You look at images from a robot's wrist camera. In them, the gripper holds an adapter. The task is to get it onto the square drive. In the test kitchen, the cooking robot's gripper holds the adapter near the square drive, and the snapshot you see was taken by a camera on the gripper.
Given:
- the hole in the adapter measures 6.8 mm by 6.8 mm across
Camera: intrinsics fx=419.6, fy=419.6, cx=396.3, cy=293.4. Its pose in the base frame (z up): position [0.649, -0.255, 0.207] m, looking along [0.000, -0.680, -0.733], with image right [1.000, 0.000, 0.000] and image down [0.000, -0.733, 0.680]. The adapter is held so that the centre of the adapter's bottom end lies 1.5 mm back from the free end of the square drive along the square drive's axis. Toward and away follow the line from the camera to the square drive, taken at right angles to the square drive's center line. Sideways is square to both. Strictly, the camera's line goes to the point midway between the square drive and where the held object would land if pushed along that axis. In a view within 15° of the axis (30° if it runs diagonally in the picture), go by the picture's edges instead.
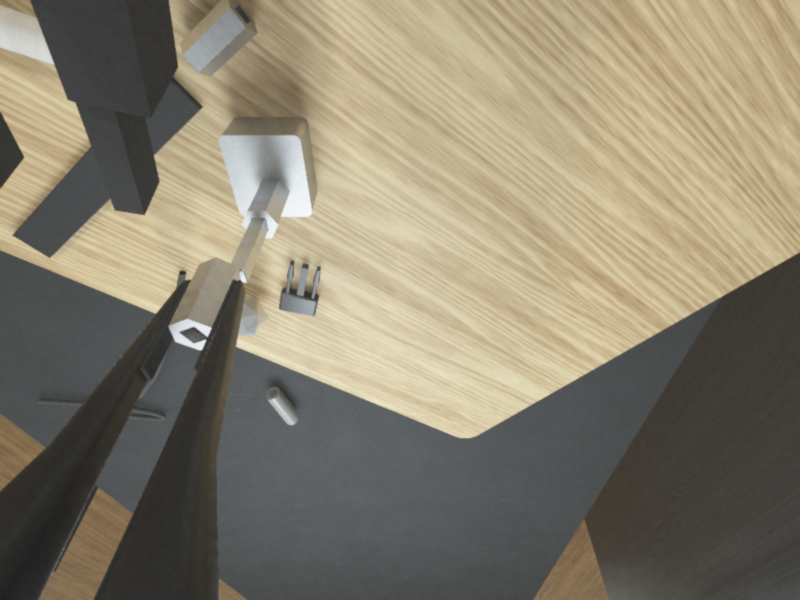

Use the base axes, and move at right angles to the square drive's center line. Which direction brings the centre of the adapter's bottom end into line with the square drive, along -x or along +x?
+x
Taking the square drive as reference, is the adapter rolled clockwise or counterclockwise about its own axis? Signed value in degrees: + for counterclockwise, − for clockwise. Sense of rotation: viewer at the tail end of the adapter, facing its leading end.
25
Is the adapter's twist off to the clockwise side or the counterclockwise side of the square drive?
counterclockwise
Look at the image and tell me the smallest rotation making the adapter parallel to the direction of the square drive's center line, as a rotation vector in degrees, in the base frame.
[-3, 0, 0]
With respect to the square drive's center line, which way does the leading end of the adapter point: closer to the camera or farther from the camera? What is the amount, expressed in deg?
2° closer
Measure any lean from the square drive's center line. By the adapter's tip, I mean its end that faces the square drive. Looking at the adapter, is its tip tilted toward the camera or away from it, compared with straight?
toward
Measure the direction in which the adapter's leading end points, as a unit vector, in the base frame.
[0.00, 0.05, -1.00]
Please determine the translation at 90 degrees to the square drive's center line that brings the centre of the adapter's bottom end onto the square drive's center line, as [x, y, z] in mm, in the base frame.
[4.8, -3.3, 0.0]
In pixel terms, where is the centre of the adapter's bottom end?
(221, 272)
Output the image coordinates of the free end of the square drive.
(237, 276)
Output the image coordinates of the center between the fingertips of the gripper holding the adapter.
(215, 285)
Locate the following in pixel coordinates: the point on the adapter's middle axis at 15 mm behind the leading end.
(208, 302)
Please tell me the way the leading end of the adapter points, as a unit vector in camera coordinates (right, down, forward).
[0.00, -0.71, 0.70]
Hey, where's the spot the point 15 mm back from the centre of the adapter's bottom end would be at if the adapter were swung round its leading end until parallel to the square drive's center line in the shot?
(207, 300)
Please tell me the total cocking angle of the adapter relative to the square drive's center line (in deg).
3
